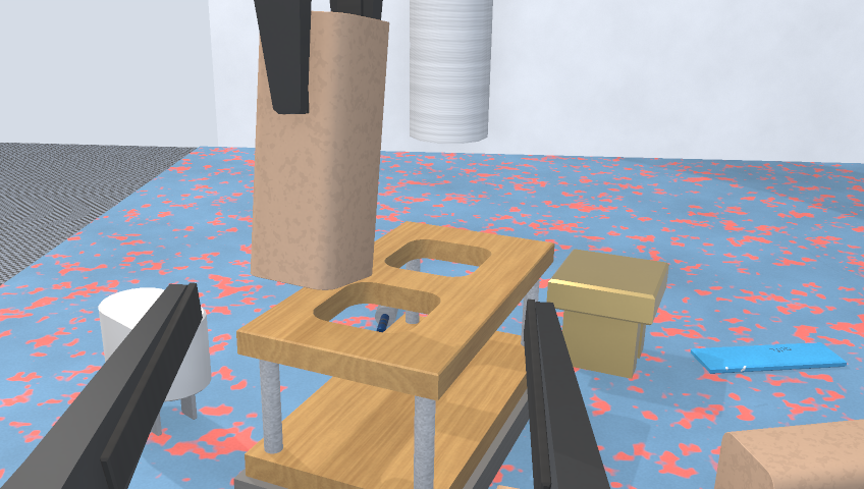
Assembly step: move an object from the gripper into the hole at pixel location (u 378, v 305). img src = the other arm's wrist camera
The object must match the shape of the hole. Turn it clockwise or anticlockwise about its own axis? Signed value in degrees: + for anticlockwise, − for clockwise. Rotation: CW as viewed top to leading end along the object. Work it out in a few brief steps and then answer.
Across its leading end, its midline runs from [273, 265] to [354, 282]
Matched to the hole, that would run from [271, 266] to [355, 282]
So it's rolled about 3° clockwise
Answer: +3
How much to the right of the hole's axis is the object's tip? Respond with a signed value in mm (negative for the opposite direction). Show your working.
Leading end at [312, 273], hole at [378, 305]
Gap along the axis ≈ 13.4 mm
Pushed straight in, it lands at [314, 322]
Its miss has a component of 64.3 px to the left
Scale that way ≈ 3.83 px/mm
Offset = 64.3 / 3.83 = 16.8 mm
Answer: -16.8
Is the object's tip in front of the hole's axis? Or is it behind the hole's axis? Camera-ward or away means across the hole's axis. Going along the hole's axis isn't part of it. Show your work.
Leading end at [312, 273], hole at [378, 305]
Gap along the axis ≈ 13.4 mm
Pushed straight in, it lands at [314, 322]
Its miss has a component of 15.2 px toward the viewer
Scale that way ≈ 1.56 px/mm
Offset = 15.2 / 1.56 = 9.7 mm
Answer: In front
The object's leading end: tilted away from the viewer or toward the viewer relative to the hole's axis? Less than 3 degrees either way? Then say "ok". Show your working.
If it were straight, the object would be seen about 69° from end-on
It's seen about 76° from end-on
Its top leans 76 - 69 = 7° away from the viewer, so its leading end points toward the viewer
Answer: Toward
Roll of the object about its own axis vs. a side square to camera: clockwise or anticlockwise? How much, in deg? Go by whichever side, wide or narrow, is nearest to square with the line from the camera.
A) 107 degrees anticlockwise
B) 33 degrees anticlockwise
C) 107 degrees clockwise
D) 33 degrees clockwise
D
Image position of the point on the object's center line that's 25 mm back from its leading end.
[318, 174]
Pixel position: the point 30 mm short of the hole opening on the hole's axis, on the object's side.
[377, 198]
